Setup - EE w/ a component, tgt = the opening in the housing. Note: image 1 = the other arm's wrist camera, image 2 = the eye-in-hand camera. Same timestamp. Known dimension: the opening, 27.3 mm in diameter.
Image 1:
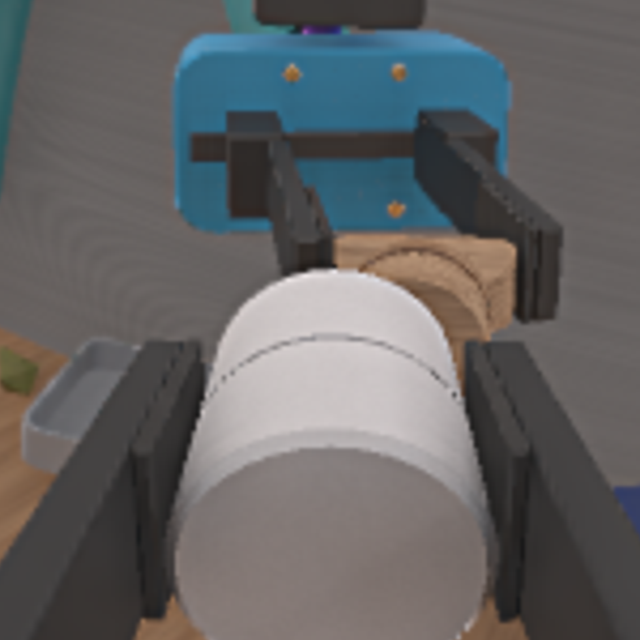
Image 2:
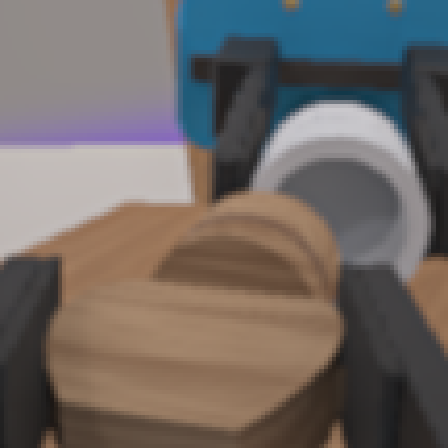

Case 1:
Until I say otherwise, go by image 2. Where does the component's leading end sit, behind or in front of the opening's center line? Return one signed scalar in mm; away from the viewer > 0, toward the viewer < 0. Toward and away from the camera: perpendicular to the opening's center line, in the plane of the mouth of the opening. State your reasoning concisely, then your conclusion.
Image 2: tip at (265, 262), opening at (335, 227)
Image 1: tip at (408, 353), opening at (334, 380)
Let g be the gap along the axis, d the offset away from image 2's camera, and s the offset to the right in image 2
s ≈ -11.6 mm
In image 2 it looks 6.4 mm out along the axis: 0.26 g + 0.96 d + 0.12 s = 6.4
In image 1 it looks 4.5 mm out along the axis: 0.44 g - 0.89 d - 0.09 s = 4.5
Solving: g = 15.7 mm, d = 3.9 mm
Answer: 3.9
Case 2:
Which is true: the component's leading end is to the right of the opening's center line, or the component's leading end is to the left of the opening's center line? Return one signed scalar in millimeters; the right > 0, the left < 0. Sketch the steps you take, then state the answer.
Tip at (265, 262), opening at (335, 227)
Gap along the axis ≈ 15.6 mm
Pushed straight in, it lands at (271, 238)
Its miss has a component of 61.8 px to the left
Scale that way ≈ 5.31 px/mm
Offset = 61.8 / 5.31 = 11.6 mm
Answer: -11.6
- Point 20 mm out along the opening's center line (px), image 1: (334, 327)
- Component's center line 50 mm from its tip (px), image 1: (424, 269)
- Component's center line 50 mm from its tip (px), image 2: (180, 394)
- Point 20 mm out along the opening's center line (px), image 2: (334, 257)
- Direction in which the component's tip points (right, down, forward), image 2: [0.25, -0.06, 0.97]
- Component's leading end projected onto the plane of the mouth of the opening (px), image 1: (414, 397)
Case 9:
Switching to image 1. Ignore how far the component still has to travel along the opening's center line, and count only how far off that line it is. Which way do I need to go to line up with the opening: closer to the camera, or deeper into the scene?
Closer to the camera.
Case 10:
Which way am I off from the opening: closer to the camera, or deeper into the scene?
Deeper into the scene.
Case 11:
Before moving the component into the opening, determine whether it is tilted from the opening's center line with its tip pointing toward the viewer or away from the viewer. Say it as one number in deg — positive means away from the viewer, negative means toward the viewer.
-4
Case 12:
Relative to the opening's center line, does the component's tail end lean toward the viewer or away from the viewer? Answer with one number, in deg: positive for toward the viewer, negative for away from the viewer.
-4
